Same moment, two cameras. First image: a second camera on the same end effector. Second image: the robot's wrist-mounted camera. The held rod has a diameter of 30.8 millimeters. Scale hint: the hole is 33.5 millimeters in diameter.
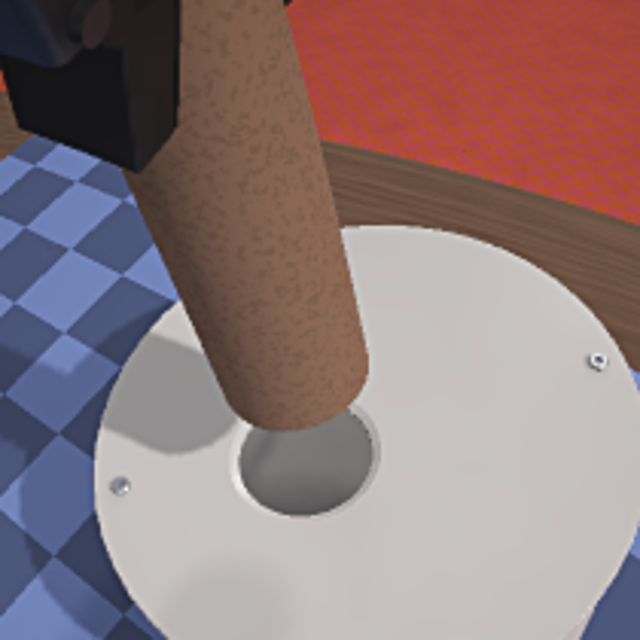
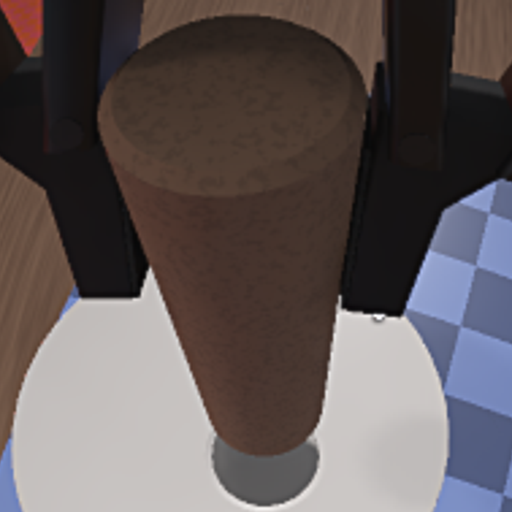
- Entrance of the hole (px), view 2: (265, 453)

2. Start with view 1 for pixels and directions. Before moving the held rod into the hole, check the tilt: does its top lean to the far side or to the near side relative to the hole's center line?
Far side

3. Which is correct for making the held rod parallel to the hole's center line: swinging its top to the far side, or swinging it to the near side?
Near side
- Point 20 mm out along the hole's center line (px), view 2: (265, 431)

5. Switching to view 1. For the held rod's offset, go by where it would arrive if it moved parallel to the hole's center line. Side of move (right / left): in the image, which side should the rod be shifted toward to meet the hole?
Left

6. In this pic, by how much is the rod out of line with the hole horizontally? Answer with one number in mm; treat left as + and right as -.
-2.9 mm
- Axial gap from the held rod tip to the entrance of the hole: 0.0328 m
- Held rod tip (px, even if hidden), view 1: (297, 376)

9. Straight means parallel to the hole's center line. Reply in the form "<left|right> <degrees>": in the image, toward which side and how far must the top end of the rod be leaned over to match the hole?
right 2.3

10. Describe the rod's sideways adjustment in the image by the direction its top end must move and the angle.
Right, 2.3°
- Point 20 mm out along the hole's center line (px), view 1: (291, 407)
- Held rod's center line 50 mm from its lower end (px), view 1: (233, 187)
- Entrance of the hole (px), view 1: (304, 453)
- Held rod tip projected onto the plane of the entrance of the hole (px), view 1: (317, 456)
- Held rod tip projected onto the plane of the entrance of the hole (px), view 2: (265, 443)
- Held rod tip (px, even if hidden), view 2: (265, 403)
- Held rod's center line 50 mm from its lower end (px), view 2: (256, 325)

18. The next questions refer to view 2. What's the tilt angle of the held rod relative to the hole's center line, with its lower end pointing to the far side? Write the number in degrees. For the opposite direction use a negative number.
4.1

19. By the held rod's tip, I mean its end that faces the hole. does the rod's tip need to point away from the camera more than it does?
no
